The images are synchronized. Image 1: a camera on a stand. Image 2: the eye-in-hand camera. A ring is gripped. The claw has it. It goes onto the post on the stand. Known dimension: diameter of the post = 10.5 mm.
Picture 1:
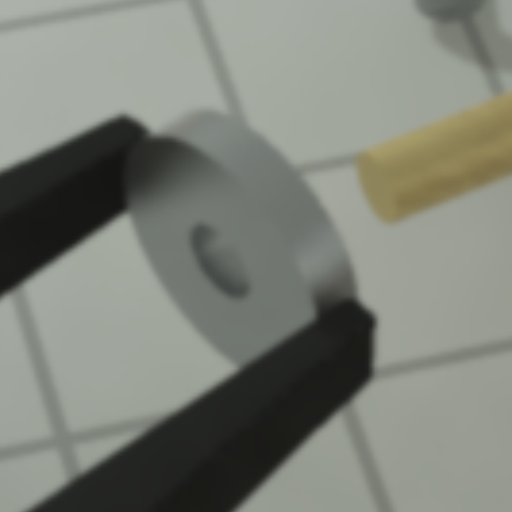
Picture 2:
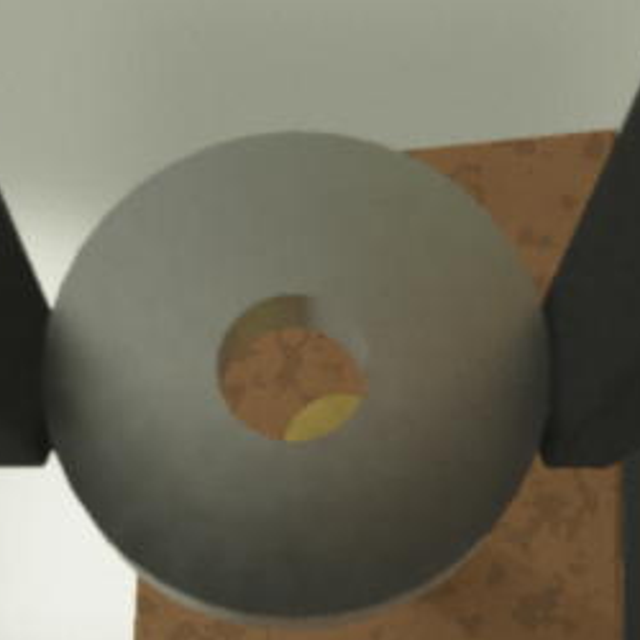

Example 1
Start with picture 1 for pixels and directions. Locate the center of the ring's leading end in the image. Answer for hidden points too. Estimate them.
(261, 233)

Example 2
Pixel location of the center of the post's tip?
(376, 188)

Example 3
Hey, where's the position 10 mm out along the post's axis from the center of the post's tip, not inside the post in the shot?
(310, 214)

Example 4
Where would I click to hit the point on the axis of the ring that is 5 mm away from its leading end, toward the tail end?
(233, 252)

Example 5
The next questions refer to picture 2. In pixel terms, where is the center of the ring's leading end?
(292, 396)

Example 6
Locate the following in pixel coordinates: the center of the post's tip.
(337, 450)

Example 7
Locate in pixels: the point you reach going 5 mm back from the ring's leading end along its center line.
(293, 376)

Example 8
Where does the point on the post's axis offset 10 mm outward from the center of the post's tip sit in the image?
(313, 421)

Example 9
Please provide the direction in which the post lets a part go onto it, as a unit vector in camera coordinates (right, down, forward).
[0.30, 0.17, 0.94]

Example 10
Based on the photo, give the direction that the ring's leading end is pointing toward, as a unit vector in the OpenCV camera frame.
[0.06, 0.18, 0.98]

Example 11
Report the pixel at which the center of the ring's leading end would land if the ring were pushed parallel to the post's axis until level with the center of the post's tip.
(337, 449)

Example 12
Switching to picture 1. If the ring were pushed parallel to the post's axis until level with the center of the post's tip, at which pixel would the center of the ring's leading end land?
(375, 187)

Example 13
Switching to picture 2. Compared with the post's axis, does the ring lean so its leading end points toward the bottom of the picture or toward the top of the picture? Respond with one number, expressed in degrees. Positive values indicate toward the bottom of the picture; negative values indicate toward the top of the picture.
0.2

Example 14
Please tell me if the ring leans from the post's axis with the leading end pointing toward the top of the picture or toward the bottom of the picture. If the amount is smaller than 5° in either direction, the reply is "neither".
neither

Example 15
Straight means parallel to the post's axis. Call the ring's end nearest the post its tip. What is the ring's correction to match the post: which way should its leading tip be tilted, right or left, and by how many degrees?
Right, 13.7 degrees

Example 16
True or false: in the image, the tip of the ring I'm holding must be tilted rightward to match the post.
True

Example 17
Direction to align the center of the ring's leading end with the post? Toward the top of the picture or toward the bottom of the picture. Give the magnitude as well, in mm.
Down, 0.1 mm
